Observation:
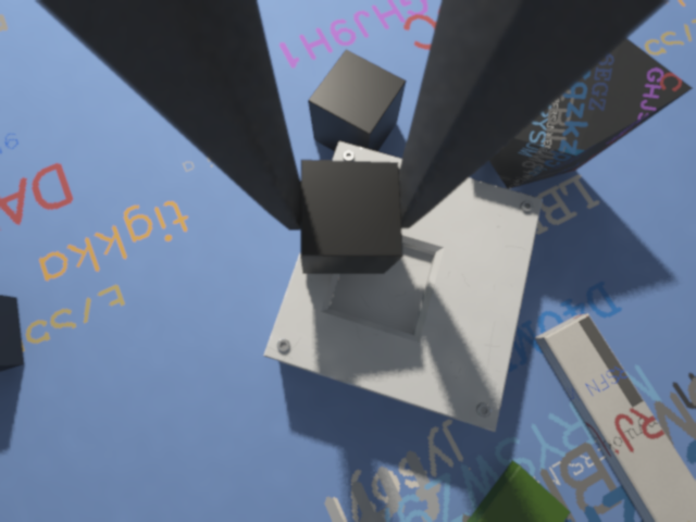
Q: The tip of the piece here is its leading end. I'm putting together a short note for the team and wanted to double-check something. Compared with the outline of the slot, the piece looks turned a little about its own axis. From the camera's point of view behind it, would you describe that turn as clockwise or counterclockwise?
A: Counterclockwise
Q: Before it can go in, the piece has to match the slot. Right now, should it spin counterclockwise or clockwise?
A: clockwise
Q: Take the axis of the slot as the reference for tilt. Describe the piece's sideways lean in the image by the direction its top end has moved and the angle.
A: Right, 5°
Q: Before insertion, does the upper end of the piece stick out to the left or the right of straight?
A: right
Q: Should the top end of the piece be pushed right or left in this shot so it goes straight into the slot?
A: Left.
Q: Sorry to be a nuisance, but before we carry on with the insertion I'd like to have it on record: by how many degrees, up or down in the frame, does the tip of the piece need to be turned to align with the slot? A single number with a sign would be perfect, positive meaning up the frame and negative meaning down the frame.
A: -2°
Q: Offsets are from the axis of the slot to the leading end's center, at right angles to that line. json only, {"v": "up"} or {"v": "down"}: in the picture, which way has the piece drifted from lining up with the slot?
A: {"v": "up"}
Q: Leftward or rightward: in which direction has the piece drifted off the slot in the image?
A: Leftward
